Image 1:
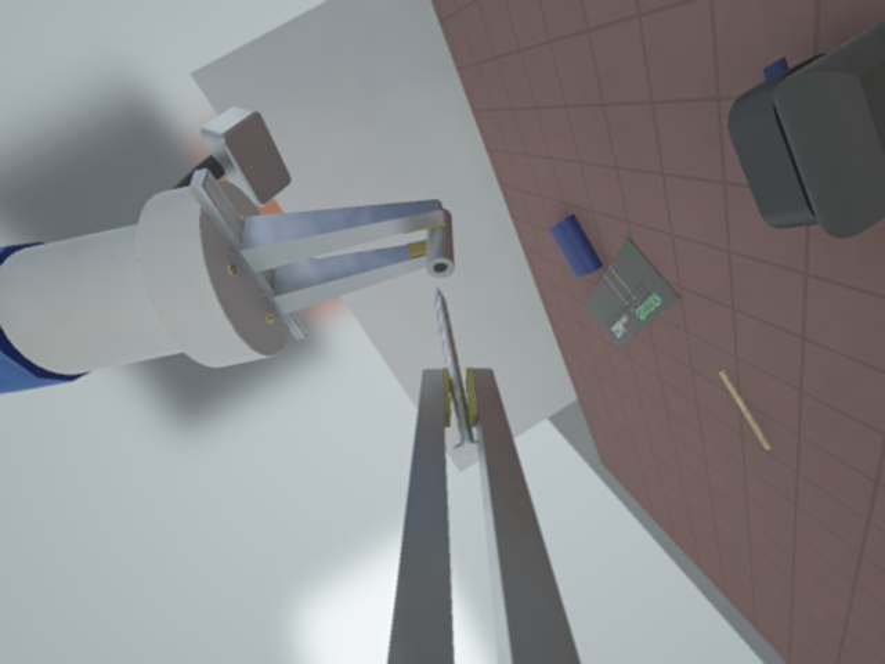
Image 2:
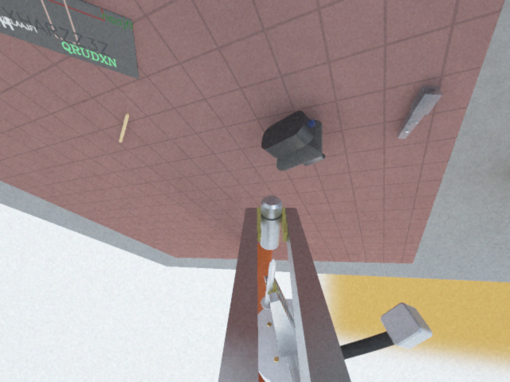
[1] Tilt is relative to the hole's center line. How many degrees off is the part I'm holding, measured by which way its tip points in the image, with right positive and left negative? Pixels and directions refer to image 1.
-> -7°

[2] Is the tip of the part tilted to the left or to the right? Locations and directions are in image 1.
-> The tip is tilted to the left.

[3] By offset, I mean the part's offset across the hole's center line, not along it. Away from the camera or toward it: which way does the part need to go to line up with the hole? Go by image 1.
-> away

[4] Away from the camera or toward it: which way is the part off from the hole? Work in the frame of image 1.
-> toward

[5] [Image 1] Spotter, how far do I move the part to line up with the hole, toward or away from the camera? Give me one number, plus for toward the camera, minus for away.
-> -3.2 mm

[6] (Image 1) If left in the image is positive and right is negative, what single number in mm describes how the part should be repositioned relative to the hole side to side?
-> -1.7 mm

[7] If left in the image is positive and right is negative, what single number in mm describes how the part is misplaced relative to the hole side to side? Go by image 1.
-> +1.7 mm
